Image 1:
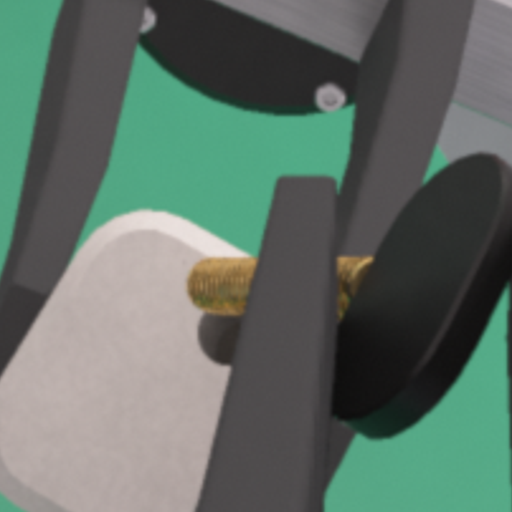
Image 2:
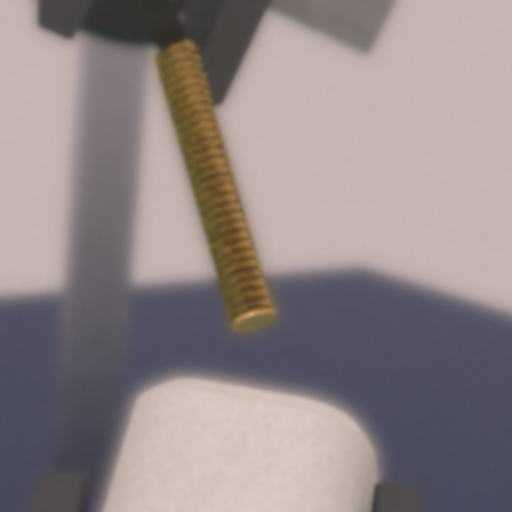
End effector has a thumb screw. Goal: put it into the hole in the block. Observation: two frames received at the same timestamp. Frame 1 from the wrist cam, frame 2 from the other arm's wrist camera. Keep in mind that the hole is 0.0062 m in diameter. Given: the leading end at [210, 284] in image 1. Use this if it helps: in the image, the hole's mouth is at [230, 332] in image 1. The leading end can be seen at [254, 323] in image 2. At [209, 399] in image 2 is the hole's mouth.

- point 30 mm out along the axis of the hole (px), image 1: [202, 296]
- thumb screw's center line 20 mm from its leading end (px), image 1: [310, 287]
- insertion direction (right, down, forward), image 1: [-0.04, 0.30, 0.95]
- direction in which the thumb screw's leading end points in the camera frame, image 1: [-0.51, 0.16, 0.85]
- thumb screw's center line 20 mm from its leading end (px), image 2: [201, 144]
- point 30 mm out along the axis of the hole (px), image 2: [280, 139]
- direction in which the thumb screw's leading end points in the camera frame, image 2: [0.27, 0.90, -0.35]
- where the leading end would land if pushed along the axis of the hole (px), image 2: [235, 394]
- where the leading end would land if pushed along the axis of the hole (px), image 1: [216, 294]

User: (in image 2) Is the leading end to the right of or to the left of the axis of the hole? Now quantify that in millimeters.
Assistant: 2 mm right

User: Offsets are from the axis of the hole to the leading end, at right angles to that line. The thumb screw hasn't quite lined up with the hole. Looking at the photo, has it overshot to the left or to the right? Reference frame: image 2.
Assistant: It has overshot to the right.

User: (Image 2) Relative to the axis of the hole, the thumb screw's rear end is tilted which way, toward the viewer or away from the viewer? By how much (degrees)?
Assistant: 1 deg toward

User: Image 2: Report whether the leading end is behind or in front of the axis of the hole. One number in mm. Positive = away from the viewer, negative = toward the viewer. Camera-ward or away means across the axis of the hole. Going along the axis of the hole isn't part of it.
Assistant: -3

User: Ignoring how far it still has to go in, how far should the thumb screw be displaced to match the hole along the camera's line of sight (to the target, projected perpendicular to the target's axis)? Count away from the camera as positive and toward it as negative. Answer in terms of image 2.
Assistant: +3 mm

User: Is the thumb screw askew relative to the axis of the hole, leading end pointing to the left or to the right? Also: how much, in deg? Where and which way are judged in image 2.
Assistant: 29 deg right

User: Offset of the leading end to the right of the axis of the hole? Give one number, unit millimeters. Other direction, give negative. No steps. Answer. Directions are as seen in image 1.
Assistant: -1

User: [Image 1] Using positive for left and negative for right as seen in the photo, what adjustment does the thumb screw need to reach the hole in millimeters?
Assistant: -1 mm
